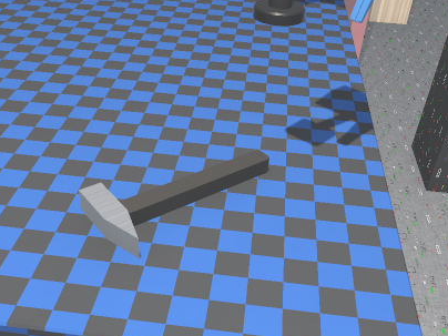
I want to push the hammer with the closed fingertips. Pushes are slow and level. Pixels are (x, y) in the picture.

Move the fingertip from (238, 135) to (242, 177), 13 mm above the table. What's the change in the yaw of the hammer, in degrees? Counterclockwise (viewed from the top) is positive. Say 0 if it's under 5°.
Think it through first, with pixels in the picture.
In the picture, it goes mostly down.
The center of mass is at (120, 212).
The push's line passes right of the center of mass.
Pushing down, right of the center of mass, turns it clockwise.
Answer: -14
